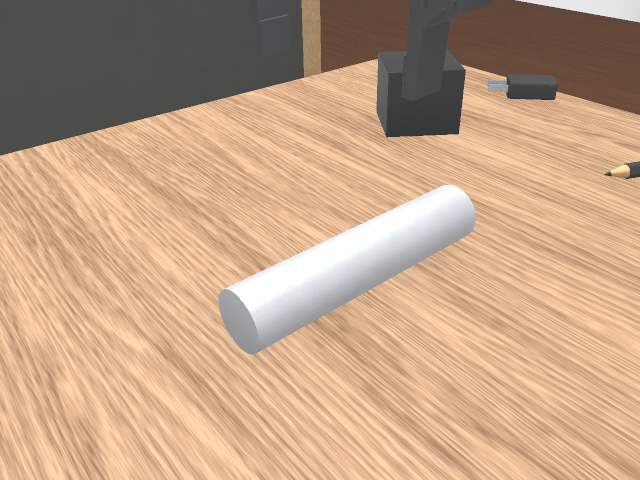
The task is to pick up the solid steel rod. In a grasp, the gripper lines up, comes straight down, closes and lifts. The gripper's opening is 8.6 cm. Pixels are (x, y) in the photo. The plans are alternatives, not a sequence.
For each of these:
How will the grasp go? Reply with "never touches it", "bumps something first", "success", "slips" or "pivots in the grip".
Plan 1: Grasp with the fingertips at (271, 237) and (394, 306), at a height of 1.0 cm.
success
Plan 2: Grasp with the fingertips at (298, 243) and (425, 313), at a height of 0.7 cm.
success
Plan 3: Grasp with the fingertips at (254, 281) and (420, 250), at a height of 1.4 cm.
bumps something first
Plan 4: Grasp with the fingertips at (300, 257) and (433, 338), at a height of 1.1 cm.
success
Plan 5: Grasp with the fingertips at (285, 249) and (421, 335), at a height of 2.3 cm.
slips
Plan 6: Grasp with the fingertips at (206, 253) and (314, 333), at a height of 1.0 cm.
pivots in the grip
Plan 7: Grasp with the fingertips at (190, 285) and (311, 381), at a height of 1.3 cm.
pivots in the grip
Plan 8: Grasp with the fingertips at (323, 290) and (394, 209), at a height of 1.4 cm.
bumps something first
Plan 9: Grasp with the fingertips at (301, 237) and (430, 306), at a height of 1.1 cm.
success
